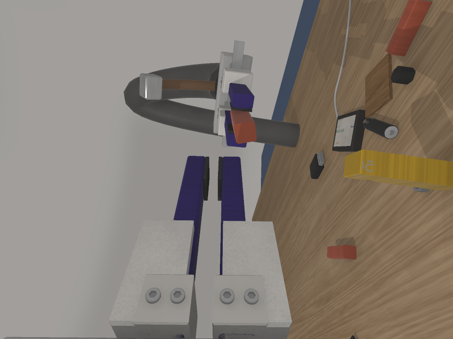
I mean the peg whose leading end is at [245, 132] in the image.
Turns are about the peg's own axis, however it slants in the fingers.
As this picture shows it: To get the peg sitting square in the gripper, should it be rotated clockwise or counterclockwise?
clockwise
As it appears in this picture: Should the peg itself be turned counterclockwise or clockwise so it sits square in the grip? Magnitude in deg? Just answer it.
clockwise, 16.5 degrees
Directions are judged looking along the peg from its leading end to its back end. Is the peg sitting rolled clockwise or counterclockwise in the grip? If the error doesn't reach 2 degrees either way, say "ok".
counterclockwise
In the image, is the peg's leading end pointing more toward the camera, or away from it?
toward
